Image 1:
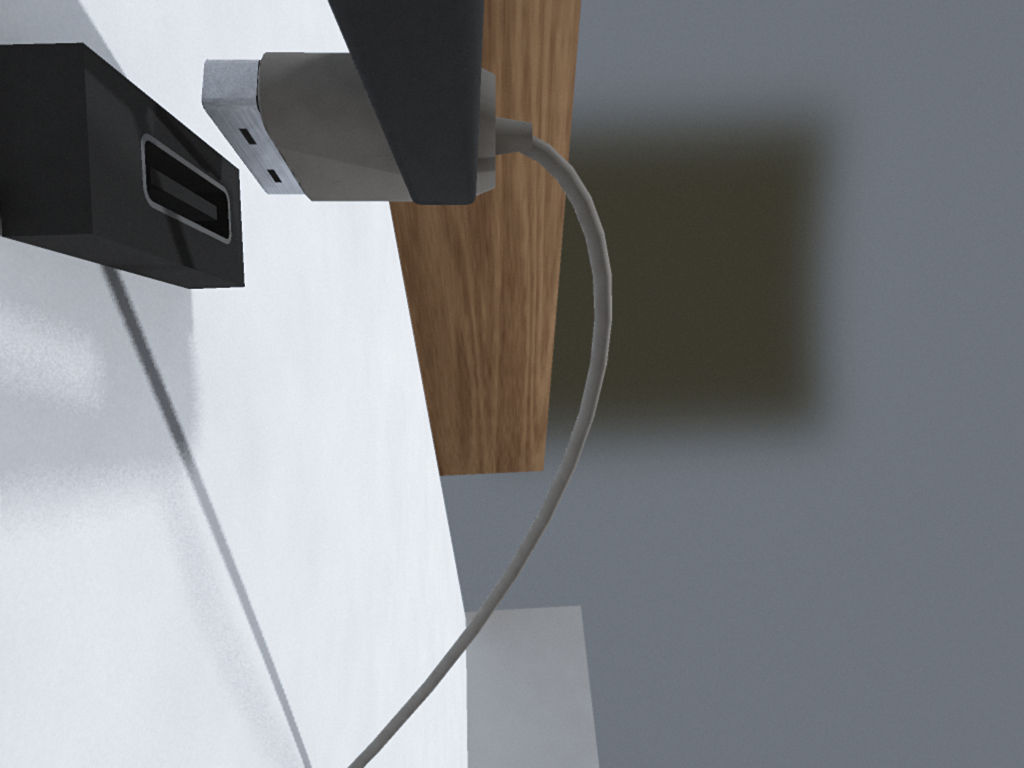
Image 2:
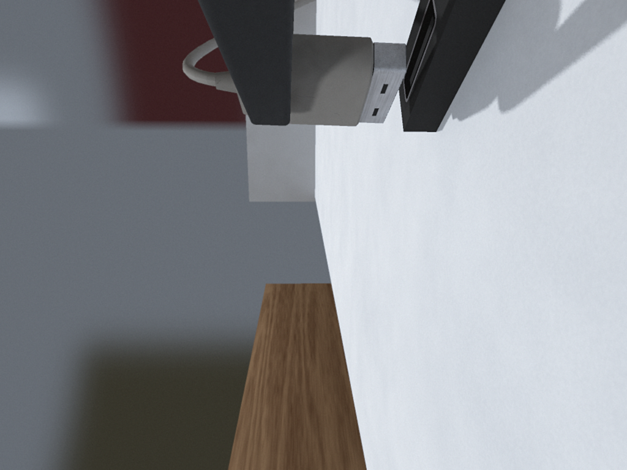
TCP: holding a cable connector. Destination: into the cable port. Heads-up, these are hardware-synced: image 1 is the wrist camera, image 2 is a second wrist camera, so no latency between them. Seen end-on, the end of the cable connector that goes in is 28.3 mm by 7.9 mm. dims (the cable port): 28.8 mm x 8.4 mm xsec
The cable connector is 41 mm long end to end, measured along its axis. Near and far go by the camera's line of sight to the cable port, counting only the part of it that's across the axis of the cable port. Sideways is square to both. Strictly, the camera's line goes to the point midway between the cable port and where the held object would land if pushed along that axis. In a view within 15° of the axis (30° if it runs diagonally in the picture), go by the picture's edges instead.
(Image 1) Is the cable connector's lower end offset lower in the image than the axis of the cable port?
no
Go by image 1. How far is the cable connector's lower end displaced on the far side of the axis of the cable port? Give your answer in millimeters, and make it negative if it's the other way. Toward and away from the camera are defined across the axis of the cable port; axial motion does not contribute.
5
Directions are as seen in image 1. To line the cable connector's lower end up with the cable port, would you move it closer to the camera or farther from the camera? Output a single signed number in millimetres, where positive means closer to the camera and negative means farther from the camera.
5
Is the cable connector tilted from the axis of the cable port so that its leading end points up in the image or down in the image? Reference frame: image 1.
up
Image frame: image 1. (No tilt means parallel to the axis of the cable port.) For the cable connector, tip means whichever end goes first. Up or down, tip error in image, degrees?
Up 2°
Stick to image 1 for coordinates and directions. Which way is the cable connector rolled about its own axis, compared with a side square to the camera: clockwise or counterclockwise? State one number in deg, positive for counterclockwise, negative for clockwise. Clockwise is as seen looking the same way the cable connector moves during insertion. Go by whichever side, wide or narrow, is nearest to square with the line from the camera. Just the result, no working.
-31
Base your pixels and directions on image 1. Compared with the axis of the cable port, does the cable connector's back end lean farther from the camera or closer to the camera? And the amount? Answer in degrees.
1° closer
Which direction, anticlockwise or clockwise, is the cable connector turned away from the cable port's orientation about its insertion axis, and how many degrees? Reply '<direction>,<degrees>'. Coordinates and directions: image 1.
clockwise,11
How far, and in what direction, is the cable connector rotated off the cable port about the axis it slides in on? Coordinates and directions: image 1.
11 degrees clockwise
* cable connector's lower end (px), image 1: (239,134)
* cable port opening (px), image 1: (192,196)
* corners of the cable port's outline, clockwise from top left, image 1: (143,136), (227,194), (229,240), (146,198)
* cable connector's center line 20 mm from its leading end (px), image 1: (364,135)
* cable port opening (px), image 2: (417,53)
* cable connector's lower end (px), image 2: (393,88)
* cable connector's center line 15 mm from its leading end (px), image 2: (337,85)
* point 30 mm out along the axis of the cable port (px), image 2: (308,52)
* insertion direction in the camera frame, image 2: [1.00, 0.00, 0.04]
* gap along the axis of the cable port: 7 mm
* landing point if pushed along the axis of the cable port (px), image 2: (419,88)
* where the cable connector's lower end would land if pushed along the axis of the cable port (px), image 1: (194,136)
